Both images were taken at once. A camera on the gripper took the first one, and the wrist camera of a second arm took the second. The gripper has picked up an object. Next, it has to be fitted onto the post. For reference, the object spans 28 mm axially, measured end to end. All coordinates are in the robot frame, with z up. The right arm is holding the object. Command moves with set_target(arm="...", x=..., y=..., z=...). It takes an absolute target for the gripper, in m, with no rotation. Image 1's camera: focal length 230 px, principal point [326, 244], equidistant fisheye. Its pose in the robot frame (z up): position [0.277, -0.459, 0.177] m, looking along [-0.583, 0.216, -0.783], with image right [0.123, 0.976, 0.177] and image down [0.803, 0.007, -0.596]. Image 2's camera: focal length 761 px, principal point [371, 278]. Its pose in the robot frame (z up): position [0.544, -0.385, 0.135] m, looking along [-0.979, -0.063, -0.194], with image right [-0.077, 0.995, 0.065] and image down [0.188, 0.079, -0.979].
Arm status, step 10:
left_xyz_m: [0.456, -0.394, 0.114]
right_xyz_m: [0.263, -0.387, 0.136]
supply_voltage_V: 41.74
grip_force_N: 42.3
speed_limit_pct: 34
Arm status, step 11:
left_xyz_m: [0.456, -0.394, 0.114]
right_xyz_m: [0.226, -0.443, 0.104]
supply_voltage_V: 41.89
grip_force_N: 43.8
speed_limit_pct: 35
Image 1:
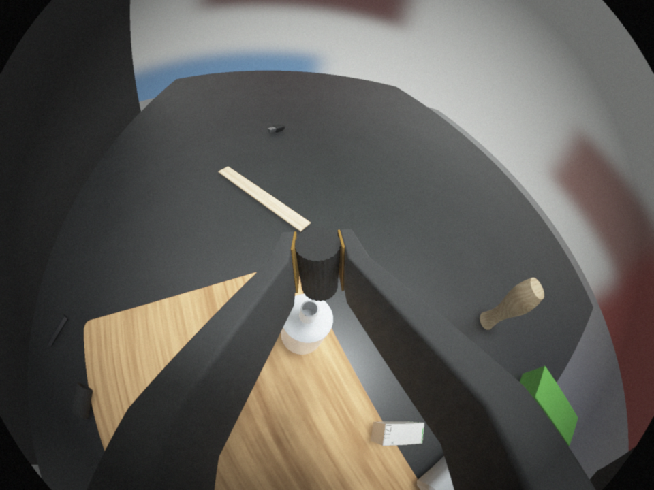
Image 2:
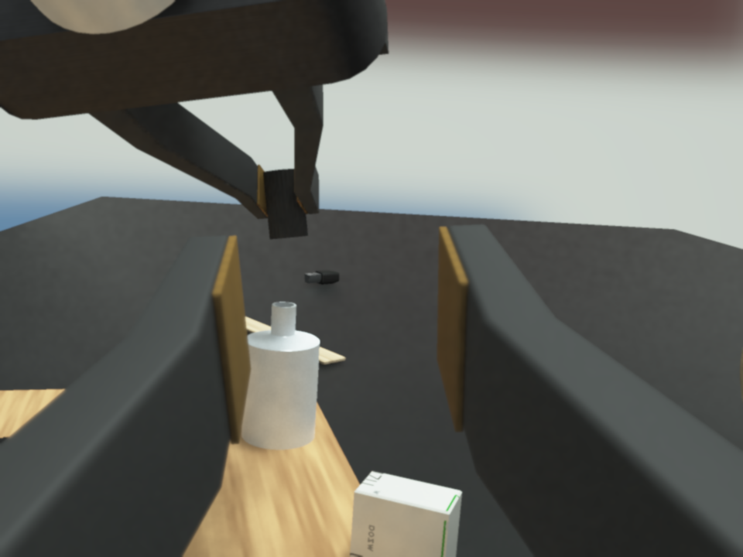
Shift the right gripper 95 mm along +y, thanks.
set_target(arm="right", x=0.226, y=-0.348, z=0.104)
